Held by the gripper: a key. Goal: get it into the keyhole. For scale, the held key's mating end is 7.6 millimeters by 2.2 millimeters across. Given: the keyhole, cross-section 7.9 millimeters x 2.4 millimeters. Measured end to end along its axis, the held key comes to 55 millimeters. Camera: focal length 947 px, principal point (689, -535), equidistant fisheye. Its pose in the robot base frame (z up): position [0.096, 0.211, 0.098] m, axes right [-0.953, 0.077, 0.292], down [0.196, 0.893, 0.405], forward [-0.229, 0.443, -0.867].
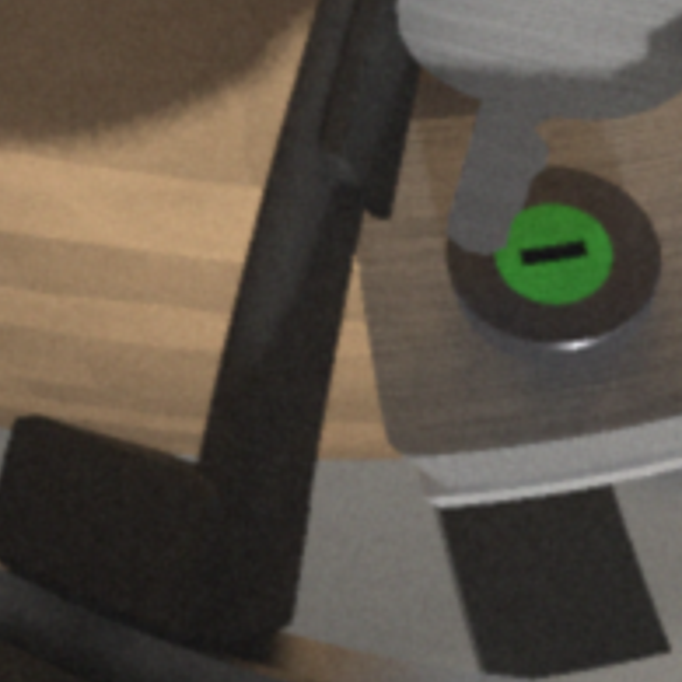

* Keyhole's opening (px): (553, 253)
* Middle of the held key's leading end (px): (478, 245)
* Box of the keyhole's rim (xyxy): [518, 239, 589, 266]
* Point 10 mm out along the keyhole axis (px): (553, 226)
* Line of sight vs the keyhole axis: 19 deg
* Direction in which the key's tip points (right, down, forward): [-0.28, 0.93, 0.22]
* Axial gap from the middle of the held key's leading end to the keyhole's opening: 10 mm
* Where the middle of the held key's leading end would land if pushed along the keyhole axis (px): (483, 271)
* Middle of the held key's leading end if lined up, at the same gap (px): (553, 226)
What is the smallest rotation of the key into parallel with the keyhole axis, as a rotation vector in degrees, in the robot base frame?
[-6, 1, 13]
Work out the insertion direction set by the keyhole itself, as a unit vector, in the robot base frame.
[0.19, 0.98, 0.00]
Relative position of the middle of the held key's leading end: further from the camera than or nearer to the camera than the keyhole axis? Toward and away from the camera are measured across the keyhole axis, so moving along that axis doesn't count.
Nearer
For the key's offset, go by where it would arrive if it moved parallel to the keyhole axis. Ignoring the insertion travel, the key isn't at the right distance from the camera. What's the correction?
Move it farther from the camera.
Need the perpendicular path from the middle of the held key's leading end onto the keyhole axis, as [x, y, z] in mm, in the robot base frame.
[-8.3, 1.6, -1.1]
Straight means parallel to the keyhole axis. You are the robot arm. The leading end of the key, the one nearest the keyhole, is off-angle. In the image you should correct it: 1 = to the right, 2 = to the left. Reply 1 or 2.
1
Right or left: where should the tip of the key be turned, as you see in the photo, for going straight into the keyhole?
right
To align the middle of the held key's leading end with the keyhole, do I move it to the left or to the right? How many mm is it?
Right, 8 mm
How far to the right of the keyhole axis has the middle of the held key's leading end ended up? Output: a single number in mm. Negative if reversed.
-8
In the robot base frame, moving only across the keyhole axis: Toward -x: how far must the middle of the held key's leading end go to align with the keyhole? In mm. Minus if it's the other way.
8
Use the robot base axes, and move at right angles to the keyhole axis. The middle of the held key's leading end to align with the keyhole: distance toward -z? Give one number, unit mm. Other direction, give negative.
1
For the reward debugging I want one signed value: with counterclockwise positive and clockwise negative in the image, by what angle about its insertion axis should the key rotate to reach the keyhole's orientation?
18°
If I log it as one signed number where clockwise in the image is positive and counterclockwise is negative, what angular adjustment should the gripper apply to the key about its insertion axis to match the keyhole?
-18°
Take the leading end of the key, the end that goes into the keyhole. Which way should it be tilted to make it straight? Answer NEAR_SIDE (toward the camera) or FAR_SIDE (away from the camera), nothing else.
FAR_SIDE
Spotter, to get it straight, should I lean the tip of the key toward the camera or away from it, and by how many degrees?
Away from the camera, 8°
